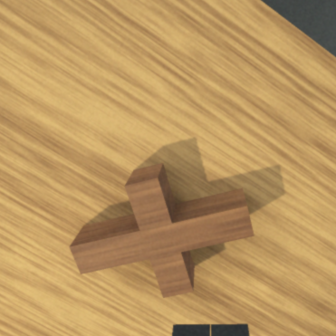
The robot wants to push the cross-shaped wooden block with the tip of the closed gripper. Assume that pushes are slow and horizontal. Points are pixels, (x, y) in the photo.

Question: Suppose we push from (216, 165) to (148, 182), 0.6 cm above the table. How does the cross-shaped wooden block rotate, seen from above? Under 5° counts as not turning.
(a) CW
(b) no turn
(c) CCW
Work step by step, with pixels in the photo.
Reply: In the photo, it goes mostly left.
The center of mass is at (163, 230). Projected to the push's height, it's at (164, 223).
The push's line passes above the center of mass.
Pushing left, above the center of mass, turns it counterclockwise.
Answer: c
